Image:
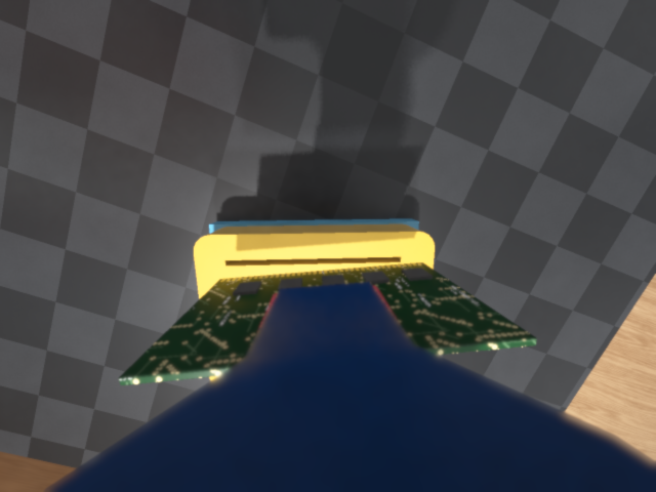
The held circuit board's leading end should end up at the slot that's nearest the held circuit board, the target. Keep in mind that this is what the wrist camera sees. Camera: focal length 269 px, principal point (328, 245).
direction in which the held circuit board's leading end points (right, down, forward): [-0.06, -0.21, 0.98]
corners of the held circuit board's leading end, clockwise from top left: (225, 278), (418, 262), (418, 266), (225, 282)
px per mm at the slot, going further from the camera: 2.1
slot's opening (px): (314, 261)
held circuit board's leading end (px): (323, 272)
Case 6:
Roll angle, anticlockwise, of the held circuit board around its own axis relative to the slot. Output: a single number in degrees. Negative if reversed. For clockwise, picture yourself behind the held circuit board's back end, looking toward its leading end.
3
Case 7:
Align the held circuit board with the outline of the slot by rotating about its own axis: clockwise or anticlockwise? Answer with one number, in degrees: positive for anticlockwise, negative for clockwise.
-3
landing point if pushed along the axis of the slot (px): (321, 259)
